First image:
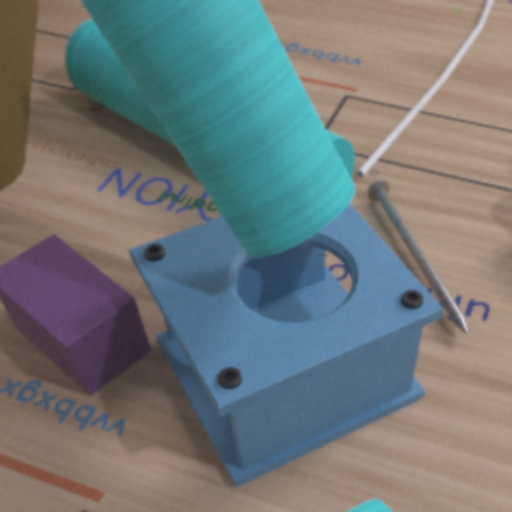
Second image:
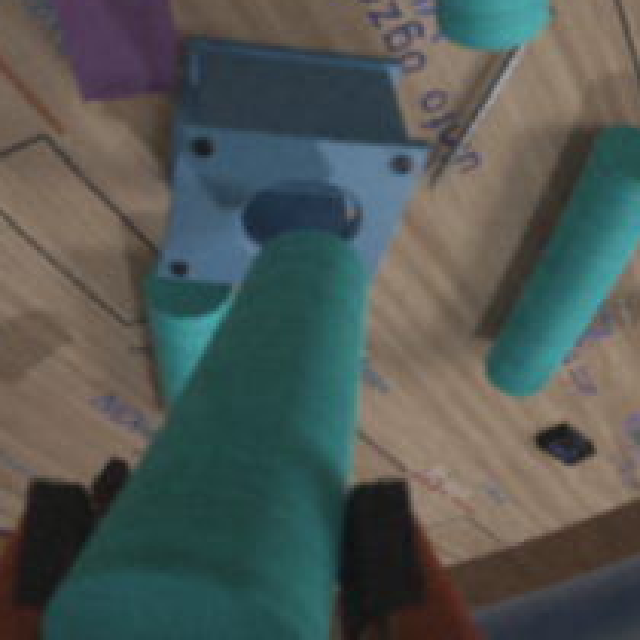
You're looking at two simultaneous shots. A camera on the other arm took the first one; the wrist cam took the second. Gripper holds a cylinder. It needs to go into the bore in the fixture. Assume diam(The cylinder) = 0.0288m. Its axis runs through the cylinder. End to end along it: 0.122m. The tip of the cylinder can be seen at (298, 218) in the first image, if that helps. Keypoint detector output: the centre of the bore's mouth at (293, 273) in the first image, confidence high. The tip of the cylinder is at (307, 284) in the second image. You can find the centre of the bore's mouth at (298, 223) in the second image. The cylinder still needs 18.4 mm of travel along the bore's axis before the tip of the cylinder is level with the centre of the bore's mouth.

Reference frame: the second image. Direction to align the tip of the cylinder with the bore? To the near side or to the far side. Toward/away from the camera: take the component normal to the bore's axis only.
near side
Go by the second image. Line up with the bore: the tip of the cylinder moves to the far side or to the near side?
near side
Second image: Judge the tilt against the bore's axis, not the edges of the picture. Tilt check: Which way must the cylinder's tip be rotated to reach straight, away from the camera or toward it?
The tip must be rotated 33° toward the camera.
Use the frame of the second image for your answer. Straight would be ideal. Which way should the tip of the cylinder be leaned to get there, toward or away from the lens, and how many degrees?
Toward the lens, 33°
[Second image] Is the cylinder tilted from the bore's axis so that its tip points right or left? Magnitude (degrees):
right, 8 degrees
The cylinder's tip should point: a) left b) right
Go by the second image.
a
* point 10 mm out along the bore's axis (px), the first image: (292, 243)
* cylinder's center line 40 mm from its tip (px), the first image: (197, 45)
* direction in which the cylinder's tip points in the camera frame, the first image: [0.48, 0.70, 0.53]
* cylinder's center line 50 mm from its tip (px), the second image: (279, 377)
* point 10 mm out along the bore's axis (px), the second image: (301, 253)
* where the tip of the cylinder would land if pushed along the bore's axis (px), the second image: (301, 228)
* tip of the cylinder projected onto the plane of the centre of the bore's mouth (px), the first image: (300, 276)
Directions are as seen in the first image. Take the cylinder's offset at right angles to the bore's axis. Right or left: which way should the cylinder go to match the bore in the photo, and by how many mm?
Left, 1.8 mm
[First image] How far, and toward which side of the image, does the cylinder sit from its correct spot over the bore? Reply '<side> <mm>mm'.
right 1.8mm
